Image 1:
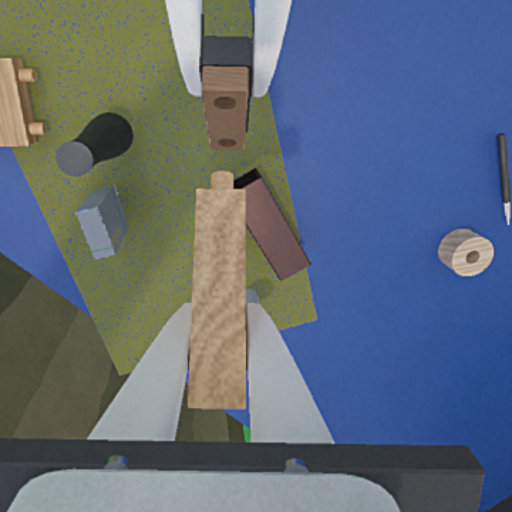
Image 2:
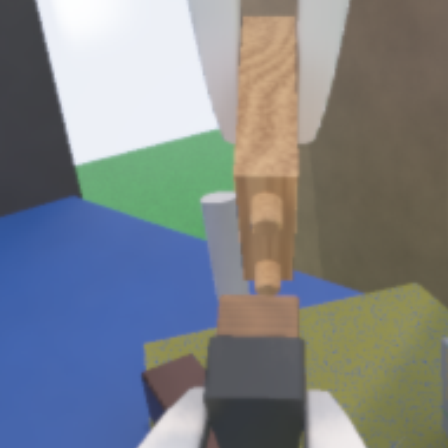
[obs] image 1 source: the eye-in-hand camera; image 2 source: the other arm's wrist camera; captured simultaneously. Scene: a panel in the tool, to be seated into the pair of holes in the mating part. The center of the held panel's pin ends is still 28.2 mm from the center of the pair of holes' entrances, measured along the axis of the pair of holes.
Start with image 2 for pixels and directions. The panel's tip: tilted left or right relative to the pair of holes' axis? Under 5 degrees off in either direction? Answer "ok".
ok

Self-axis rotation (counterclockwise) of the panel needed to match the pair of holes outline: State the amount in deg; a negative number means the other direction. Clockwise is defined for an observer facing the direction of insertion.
0.0

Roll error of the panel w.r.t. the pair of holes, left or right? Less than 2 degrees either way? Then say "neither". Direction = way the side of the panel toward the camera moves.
neither

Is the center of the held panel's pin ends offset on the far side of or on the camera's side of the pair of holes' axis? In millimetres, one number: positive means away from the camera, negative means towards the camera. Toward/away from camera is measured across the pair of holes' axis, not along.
+6

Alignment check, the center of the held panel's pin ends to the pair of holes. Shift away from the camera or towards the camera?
towards

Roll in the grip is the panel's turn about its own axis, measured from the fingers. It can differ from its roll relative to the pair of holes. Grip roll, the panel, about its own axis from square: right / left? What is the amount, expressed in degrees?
0.0 degrees

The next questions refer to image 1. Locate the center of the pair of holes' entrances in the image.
(226, 125)

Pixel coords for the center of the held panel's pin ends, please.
(223, 188)

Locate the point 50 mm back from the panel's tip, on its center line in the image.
(221, 306)

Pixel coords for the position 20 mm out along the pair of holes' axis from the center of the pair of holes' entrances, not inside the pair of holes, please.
(224, 166)

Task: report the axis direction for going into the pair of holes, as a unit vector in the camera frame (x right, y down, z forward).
[0.03, -0.95, 0.30]

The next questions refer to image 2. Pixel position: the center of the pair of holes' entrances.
(261, 342)

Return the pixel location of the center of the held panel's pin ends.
(266, 262)

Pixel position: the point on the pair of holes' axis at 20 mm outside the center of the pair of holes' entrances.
(264, 276)

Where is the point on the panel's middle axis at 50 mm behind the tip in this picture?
(268, 139)

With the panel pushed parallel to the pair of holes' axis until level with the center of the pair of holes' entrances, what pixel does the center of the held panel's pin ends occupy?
(263, 351)

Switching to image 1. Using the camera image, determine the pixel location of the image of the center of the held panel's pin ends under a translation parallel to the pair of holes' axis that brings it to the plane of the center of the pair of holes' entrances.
(226, 131)

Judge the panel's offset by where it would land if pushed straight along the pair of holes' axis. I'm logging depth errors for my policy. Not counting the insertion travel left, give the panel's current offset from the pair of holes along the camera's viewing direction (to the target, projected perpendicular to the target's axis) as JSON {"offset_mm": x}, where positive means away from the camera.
{"offset_mm": 6}

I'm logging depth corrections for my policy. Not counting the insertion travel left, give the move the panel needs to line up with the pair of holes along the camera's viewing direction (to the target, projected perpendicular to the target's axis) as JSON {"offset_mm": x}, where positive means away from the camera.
{"offset_mm": -6}
